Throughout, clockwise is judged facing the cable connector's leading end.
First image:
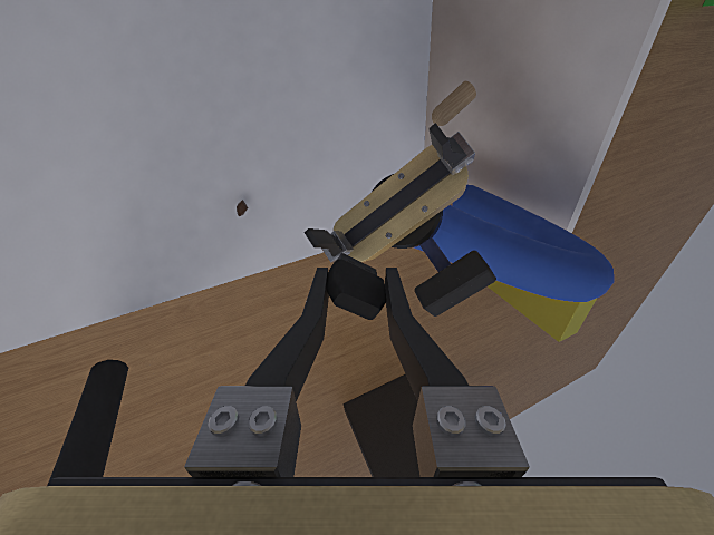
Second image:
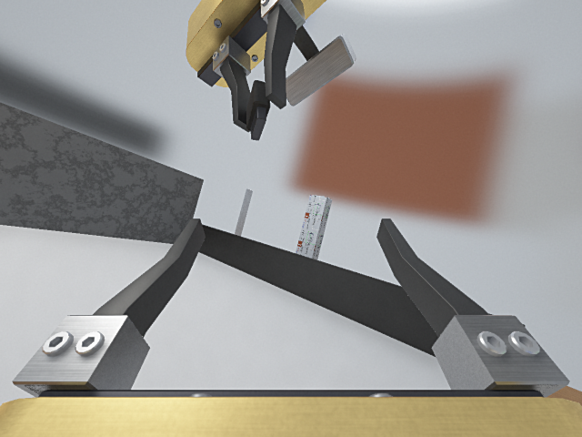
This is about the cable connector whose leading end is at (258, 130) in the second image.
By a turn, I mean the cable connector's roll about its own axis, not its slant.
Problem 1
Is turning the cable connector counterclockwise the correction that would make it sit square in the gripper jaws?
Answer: No
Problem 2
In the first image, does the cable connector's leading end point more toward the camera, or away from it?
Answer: Away
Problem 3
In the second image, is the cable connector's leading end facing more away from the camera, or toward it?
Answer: Toward
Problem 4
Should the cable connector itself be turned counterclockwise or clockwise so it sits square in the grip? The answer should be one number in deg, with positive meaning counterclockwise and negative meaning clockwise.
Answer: -30
